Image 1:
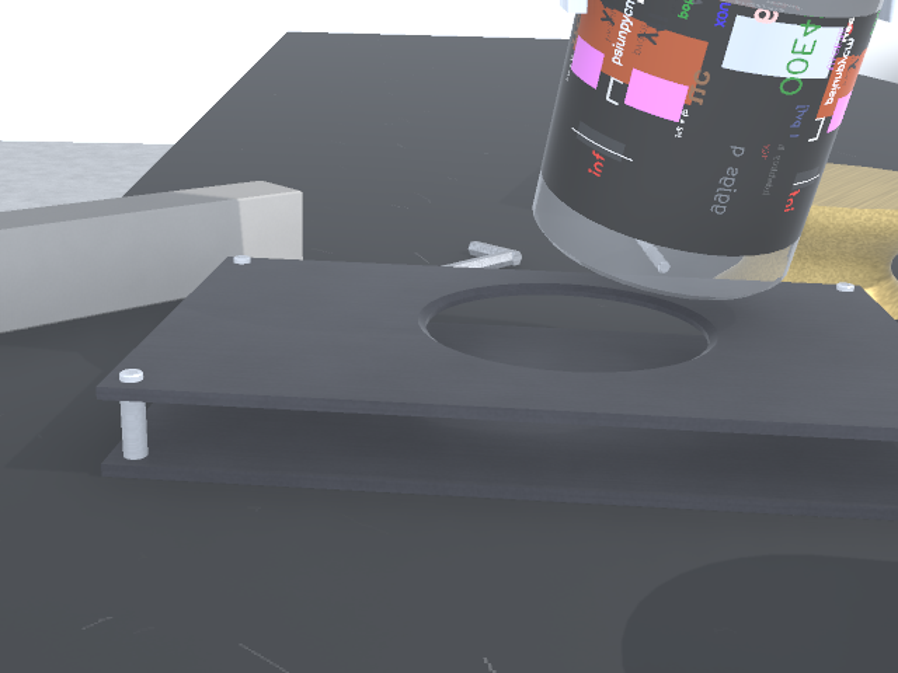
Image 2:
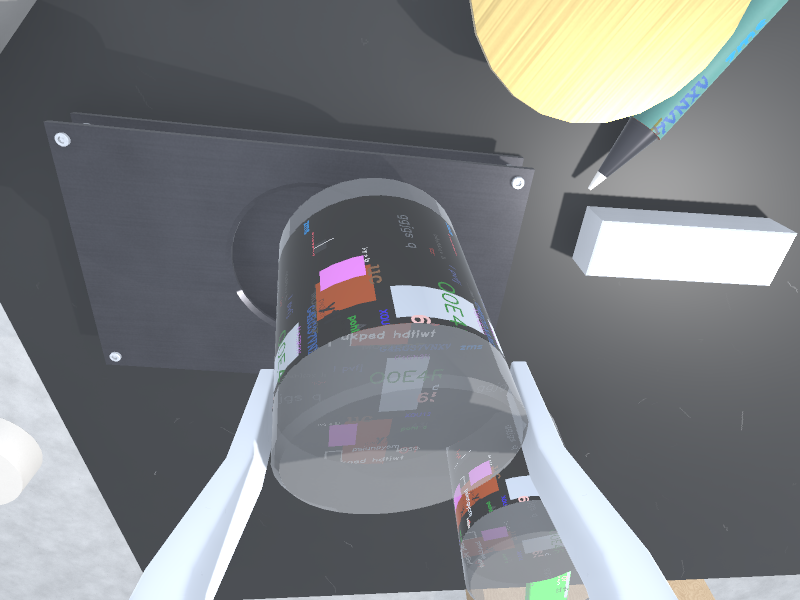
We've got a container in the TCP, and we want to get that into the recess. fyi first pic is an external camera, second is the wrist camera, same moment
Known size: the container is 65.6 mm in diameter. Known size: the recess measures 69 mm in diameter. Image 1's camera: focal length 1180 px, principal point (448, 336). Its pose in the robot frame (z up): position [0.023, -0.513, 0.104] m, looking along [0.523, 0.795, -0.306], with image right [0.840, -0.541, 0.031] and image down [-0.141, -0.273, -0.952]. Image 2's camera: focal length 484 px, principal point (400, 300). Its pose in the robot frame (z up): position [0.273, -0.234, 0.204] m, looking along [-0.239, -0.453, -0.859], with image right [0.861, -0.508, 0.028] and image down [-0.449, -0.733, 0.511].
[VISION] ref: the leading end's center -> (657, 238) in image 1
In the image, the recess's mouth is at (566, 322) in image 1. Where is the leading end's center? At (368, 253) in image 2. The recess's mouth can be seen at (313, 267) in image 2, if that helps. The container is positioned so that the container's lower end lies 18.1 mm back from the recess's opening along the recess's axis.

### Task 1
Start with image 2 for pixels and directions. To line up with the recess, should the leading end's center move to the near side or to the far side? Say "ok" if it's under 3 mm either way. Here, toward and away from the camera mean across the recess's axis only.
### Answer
far side
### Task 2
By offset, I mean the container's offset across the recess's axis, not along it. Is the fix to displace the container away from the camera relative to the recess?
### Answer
Yes
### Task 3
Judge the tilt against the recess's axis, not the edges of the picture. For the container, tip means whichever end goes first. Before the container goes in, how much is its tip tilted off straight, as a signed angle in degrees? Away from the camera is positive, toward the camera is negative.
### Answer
-12°
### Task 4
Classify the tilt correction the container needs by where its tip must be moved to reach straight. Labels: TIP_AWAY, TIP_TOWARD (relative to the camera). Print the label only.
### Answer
TIP_AWAY
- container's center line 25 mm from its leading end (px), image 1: (684, 147)
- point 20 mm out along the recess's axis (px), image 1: (571, 242)
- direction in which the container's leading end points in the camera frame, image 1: [-0.16, 0.85, 0.51]
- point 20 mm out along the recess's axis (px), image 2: (307, 290)
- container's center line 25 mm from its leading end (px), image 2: (376, 298)
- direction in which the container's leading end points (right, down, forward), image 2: [-0.15, -0.69, 0.71]
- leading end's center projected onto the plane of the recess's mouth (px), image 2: (369, 234)
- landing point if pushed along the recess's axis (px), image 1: (652, 307)
